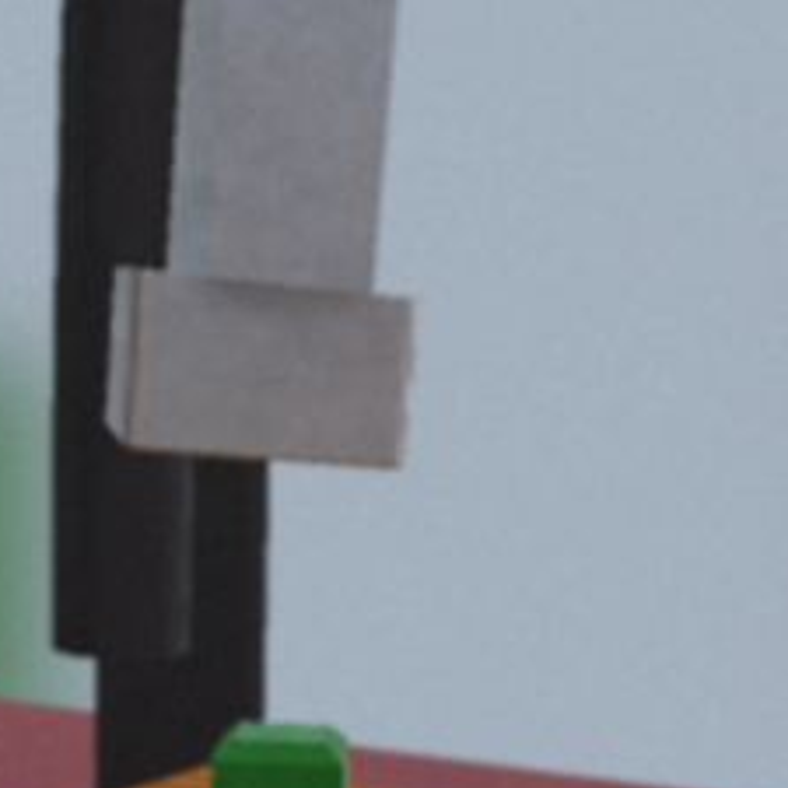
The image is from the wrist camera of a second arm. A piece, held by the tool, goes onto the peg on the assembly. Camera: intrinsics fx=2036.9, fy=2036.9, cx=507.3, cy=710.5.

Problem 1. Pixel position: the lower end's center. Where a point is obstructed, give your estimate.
(250, 447)
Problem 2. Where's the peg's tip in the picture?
(282, 732)
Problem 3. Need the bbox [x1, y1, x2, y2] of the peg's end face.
[232, 722, 330, 742]
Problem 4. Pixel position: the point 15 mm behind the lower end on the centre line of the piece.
(265, 238)
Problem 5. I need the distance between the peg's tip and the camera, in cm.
15.4 cm
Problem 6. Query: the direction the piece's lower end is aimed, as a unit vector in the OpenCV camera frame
[-0.10, 0.98, 0.20]
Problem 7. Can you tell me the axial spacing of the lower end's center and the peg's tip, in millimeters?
21.2
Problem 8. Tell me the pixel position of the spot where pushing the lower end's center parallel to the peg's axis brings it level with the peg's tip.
(244, 730)
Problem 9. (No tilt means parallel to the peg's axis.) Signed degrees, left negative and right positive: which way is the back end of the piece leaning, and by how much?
+3°
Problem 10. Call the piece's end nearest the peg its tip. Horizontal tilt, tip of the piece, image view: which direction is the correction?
Right
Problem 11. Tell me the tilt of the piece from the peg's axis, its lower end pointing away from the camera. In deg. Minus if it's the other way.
1
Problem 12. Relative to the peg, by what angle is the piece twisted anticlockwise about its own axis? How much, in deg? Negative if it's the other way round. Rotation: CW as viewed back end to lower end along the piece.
13
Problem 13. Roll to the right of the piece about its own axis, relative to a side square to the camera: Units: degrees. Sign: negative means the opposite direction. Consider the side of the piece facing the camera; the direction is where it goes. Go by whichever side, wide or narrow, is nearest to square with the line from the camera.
8
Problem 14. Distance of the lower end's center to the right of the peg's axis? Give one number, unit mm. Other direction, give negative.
-2.8
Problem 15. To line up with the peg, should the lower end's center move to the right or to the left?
Right
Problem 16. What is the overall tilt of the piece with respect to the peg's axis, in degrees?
3
